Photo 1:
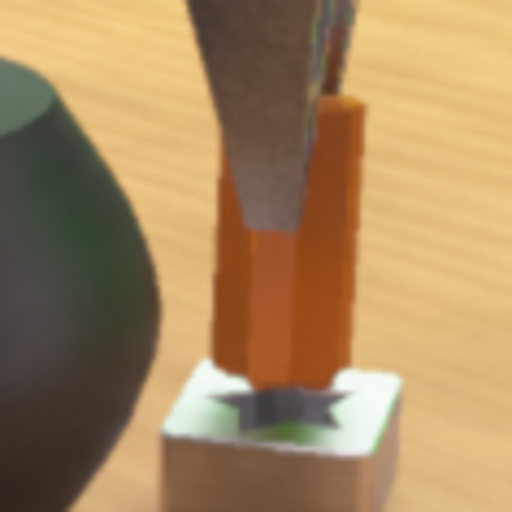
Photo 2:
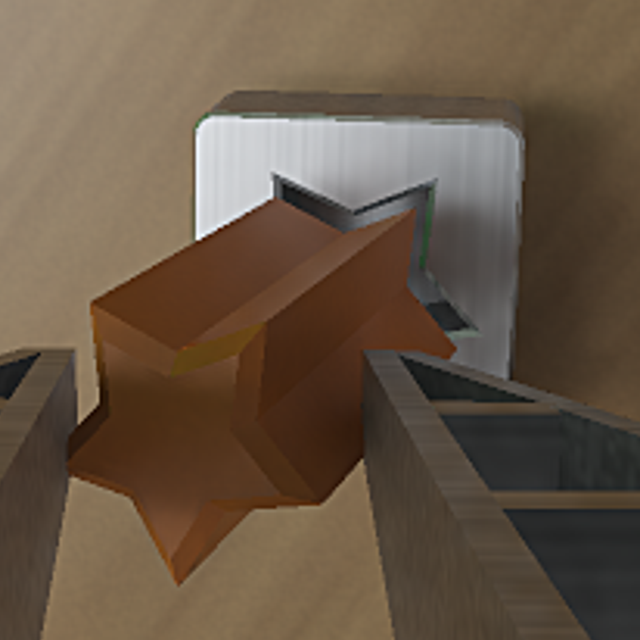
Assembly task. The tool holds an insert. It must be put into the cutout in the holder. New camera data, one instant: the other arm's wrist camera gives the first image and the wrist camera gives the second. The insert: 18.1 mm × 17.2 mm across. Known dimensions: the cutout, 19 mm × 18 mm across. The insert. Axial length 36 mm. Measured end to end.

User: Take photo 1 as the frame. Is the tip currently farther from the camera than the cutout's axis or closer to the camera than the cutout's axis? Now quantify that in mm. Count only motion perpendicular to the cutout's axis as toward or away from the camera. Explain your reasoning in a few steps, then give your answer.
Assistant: Photo 1: tip at [282, 381], cutout at [282, 403]
Photo 2: tip at [347, 296], cutout at [351, 286]
Let g be the gap along the axis, d the offset away from photo 1's camera, and s the offset to the right in photo 1
s ≈ -0.1 mm
In photo 1 it looks 2.8 mm out along the axis: 0.92 g + 0.4 d = 2.8
In photo 2 it looks 0.0 mm across the axis (right is positive): -0.87 d - 0.49 s = 0.0
Solving: g = 3.0 mm, d = 0.1 mm
Answer: Farther, 0.1 mm
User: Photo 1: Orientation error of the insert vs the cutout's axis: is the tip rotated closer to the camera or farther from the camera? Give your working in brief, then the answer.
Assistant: If it were straight, the insert would be seen about 67° from end-on
It's seen about 78° from end-on
Its rear end leans 78 - 67 = 11° farther from the camera, so its tip points closer to the camera
Answer: Closer
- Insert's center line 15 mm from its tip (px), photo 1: [288, 265]
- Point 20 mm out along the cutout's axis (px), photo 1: [286, 256]
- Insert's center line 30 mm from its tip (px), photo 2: [208, 411]
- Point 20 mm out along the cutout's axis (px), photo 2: [324, 355]
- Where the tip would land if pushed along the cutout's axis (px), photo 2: [350, 287]
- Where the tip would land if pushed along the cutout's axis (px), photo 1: [281, 403]
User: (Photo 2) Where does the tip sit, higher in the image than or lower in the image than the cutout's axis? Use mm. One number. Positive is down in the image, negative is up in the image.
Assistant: +0.1
